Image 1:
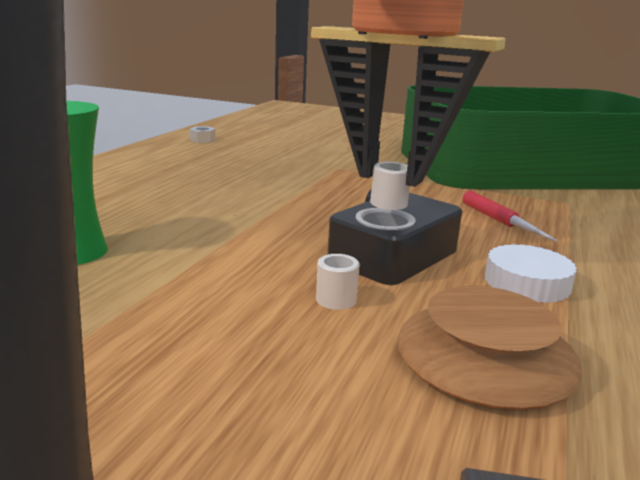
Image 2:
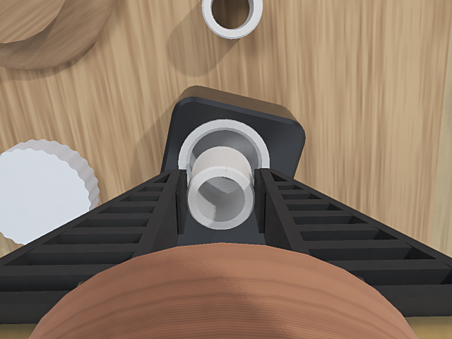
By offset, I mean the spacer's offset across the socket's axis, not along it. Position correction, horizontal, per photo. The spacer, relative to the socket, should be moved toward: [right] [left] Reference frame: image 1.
Left
